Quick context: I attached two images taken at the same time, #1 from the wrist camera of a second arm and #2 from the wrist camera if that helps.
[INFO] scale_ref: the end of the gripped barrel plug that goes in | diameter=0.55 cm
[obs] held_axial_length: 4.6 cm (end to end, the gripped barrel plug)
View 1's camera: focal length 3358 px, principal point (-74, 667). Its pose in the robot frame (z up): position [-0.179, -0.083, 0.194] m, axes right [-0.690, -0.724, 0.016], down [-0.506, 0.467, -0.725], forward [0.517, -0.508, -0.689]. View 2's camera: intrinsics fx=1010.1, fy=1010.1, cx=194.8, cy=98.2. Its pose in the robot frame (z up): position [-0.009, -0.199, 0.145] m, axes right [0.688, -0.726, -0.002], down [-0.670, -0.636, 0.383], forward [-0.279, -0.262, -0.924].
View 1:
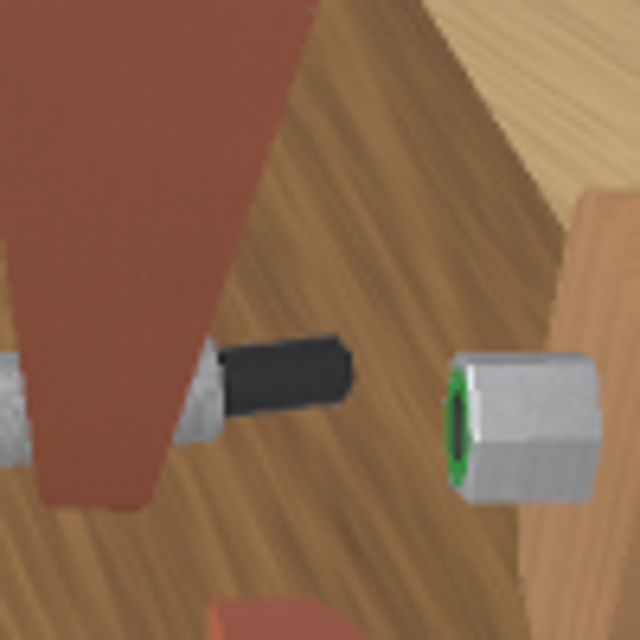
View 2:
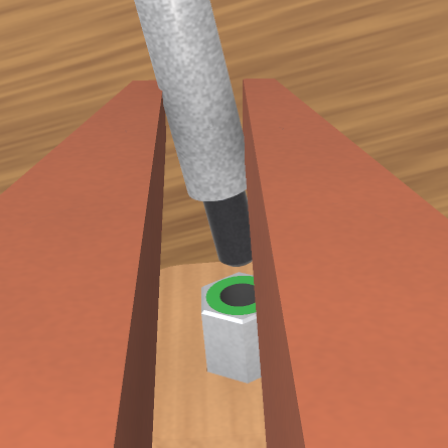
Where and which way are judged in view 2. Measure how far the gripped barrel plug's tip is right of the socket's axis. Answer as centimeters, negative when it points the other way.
+0.04

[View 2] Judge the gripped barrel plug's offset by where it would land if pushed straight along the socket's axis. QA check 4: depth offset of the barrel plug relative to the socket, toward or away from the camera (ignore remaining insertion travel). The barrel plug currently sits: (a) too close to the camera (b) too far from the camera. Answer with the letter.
a
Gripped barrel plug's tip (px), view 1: (346, 367)
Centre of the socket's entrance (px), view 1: (457, 427)
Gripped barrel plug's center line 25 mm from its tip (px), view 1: (31, 406)
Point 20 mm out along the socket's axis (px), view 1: (204, 430)
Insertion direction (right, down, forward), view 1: [1.00, -0.02, 0.04]
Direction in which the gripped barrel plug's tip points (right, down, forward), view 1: [0.98, -0.13, 0.14]
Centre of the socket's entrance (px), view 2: (240, 294)
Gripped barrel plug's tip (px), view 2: (240, 258)
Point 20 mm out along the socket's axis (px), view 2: (229, 165)
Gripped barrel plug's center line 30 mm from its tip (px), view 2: (183, 44)
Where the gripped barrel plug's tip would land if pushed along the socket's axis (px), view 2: (245, 318)
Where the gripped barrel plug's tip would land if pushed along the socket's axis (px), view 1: (465, 366)

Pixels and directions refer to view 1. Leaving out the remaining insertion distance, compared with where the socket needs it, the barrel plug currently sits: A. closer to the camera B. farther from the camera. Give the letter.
A

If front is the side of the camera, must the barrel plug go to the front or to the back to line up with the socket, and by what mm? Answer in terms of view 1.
To the back, 3.2 mm.
